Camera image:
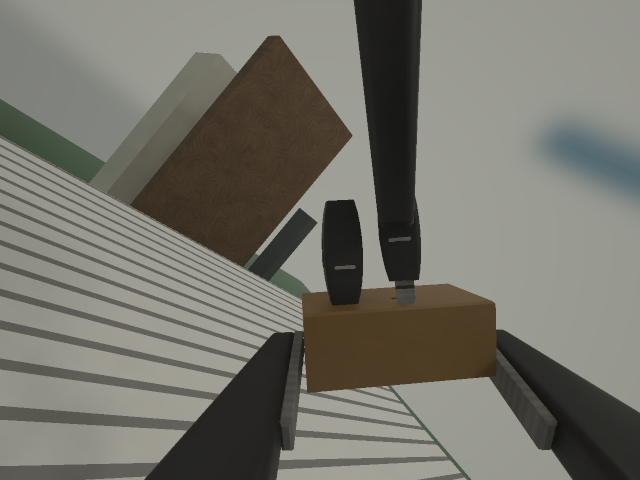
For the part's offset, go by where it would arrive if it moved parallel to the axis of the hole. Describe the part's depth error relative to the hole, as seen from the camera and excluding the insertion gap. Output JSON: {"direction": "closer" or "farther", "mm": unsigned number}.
{"direction": "closer", "mm": 6.3}

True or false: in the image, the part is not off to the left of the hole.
True

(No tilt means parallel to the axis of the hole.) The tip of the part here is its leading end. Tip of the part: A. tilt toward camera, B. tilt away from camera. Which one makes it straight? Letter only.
B

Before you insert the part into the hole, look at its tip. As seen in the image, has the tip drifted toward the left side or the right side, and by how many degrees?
The right side, 3 degrees

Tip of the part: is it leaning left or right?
Right.
